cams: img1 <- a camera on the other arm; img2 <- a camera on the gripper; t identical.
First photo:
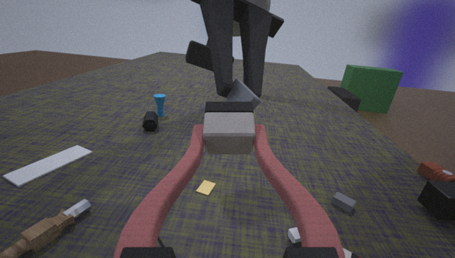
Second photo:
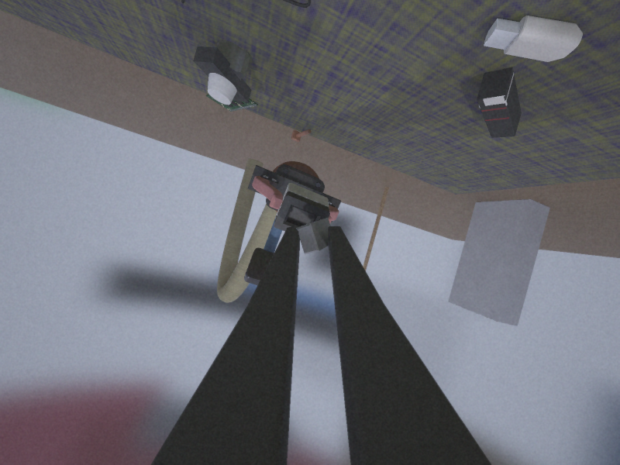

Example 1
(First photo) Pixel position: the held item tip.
[251, 107]
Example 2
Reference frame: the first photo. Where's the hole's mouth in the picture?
[229, 113]
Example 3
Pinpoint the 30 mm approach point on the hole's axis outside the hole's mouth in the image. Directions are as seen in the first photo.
[229, 81]
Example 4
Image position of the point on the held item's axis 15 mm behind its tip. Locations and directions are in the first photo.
[239, 94]
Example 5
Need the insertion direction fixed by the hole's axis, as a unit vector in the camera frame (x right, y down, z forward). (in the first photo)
[0.00, 0.81, -0.59]
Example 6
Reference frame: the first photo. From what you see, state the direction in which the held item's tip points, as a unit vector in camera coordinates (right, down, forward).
[0.52, 0.65, -0.55]
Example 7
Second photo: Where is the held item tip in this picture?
[325, 231]
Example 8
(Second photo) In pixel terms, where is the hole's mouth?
[301, 219]
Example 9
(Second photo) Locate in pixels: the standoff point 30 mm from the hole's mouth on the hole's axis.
[299, 246]
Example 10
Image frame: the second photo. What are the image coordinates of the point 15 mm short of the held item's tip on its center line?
[314, 236]
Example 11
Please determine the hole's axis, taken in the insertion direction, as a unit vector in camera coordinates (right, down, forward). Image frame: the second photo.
[0.00, -0.50, 0.86]
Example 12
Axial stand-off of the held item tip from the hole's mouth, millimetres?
6.7 mm
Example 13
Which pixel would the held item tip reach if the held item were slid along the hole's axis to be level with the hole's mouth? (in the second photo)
[325, 225]
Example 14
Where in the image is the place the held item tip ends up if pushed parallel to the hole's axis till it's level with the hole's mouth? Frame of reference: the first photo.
[252, 115]
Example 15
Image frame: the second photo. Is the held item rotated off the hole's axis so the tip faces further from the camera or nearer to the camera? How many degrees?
18 degrees further
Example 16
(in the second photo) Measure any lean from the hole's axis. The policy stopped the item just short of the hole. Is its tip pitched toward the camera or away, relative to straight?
Its tip is pitched away from the camera.
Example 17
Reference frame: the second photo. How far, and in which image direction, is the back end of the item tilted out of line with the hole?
27° to the left
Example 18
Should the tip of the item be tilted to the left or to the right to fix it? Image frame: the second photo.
The tip should be tilted to the left.
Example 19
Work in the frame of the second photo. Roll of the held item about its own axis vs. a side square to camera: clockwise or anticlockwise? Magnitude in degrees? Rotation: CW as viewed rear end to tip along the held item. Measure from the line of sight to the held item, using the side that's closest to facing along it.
8 degrees clockwise
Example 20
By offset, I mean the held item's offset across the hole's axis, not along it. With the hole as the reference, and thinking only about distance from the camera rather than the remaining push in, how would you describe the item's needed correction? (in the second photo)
Closer to the camera
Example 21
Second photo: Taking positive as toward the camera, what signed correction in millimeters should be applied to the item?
+4.3 mm
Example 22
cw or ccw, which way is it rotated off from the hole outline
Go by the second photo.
cw
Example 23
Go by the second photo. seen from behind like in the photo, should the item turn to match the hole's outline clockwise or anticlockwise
anticlockwise
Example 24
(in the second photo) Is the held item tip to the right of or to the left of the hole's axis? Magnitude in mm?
14.4 mm right
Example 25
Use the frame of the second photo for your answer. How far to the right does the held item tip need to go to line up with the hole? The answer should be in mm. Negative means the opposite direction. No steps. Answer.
-14.4
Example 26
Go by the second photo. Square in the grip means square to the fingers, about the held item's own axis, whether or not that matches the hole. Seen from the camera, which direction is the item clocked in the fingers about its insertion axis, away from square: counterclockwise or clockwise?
counterclockwise
